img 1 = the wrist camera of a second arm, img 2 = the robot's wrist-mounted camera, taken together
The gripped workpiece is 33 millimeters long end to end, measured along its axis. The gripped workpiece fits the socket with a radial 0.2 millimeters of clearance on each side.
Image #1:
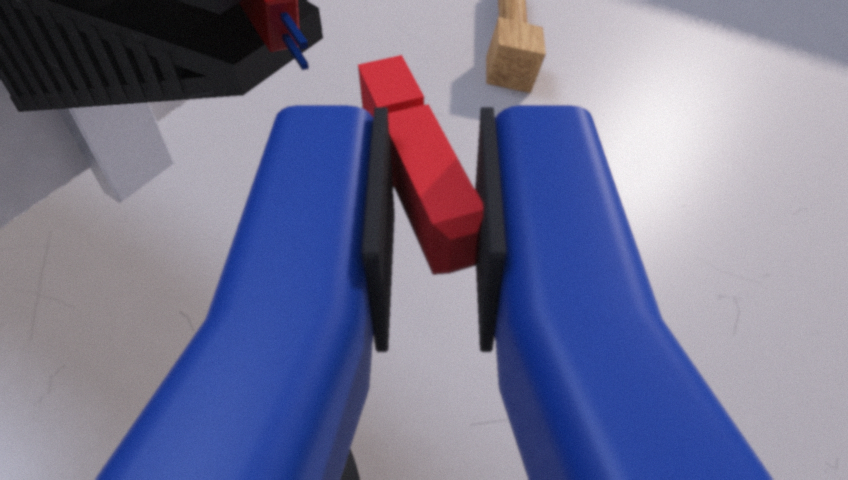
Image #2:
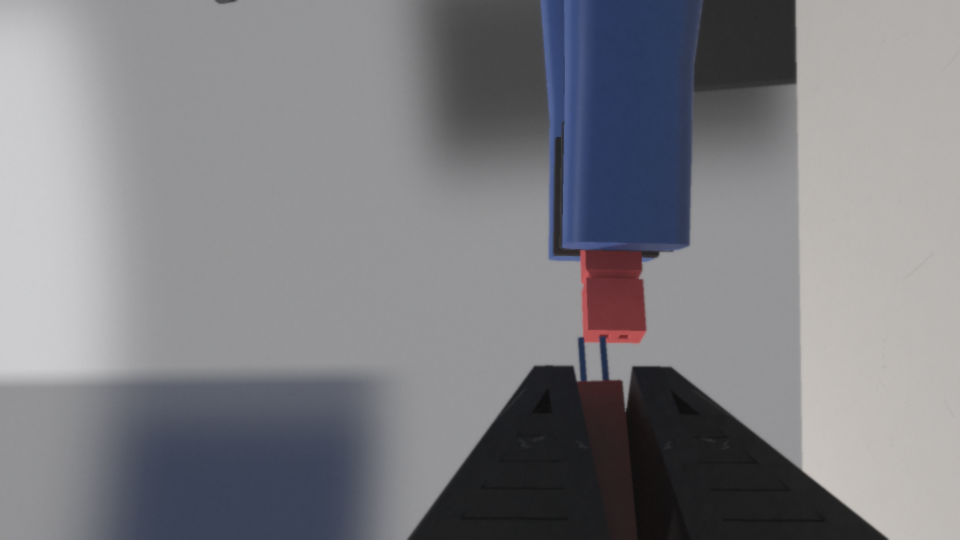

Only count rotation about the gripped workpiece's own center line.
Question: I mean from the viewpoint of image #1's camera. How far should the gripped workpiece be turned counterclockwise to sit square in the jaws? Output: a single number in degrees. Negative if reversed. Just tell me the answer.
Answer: 6
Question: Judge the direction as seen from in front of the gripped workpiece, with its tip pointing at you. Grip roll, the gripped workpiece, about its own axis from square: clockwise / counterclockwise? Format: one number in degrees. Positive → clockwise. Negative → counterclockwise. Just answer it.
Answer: 6
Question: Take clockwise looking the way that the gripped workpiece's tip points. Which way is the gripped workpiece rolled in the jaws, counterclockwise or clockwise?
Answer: counterclockwise
